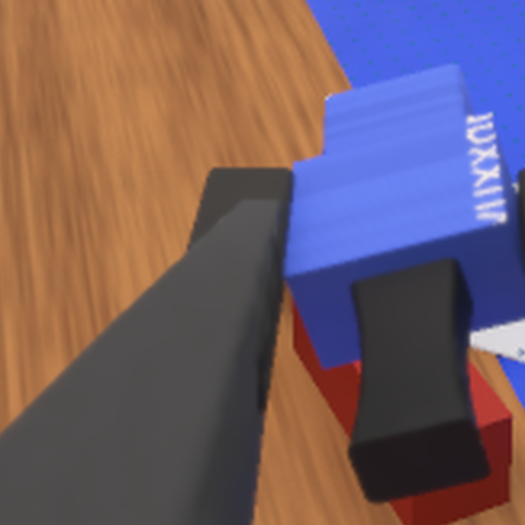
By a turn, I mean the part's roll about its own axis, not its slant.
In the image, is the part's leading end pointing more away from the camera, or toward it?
away
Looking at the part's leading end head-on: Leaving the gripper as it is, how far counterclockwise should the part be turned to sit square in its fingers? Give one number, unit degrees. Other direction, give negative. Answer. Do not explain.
+16
